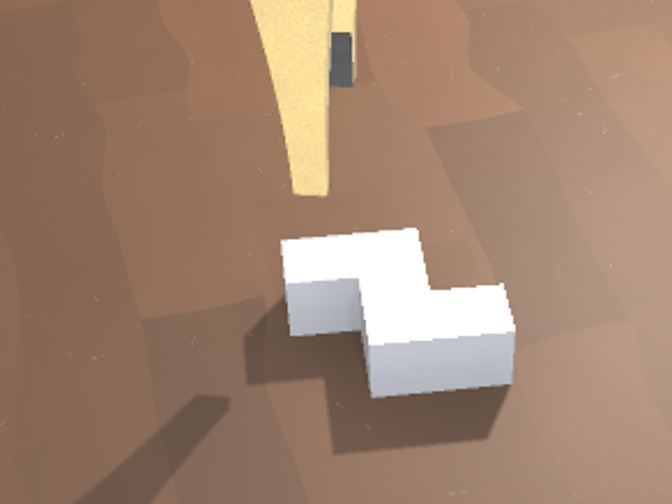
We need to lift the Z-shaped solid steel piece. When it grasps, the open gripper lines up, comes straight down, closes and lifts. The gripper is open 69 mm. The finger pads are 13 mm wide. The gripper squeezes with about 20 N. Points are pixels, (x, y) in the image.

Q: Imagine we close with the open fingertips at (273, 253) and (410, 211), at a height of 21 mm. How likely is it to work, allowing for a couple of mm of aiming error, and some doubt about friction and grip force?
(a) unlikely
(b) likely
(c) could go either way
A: a
